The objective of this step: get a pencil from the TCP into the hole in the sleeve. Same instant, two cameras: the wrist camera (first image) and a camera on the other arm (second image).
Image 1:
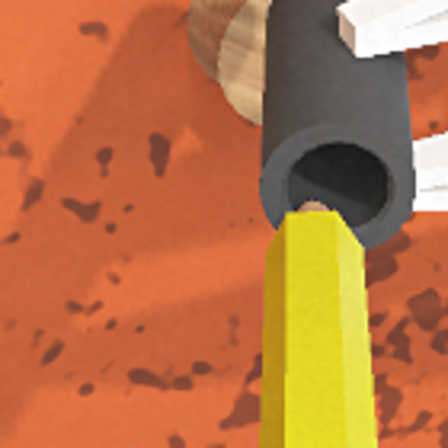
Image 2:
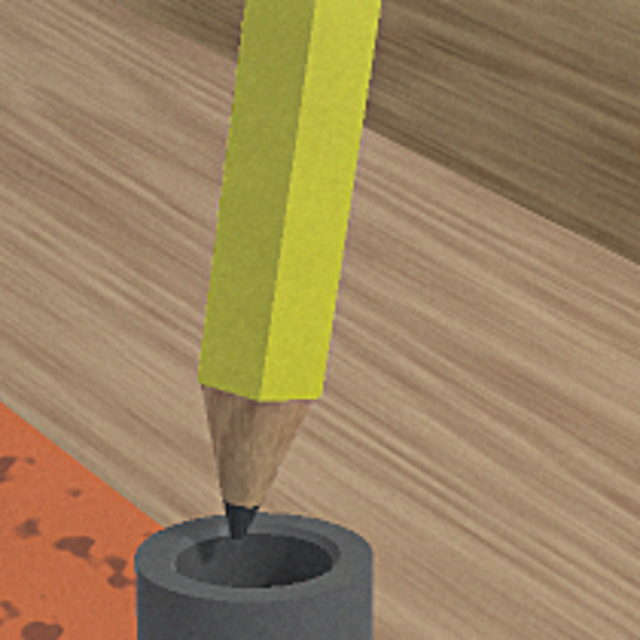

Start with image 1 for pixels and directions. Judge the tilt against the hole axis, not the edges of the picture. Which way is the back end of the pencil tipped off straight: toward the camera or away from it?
The back end is tipped toward the camera.

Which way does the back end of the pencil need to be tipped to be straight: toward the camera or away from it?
The back end needs to be tipped away from the camera.

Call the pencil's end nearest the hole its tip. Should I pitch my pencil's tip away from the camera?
No.

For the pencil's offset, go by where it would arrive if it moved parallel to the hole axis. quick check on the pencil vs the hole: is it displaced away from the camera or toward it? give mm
away from the camera, 1.4 mm

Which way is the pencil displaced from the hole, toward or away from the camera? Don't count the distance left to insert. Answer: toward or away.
away

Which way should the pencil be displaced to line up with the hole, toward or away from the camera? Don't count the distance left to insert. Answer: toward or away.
toward

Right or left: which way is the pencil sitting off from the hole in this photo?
left

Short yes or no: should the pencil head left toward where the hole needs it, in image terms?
No
